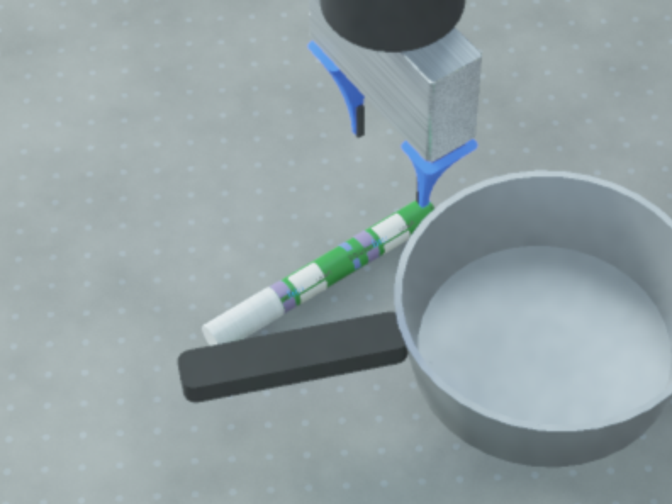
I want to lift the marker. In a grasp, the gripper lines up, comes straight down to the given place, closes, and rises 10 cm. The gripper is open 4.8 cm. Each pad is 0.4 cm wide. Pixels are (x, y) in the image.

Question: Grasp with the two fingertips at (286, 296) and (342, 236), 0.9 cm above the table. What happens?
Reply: A finger hits the marker on the way in.
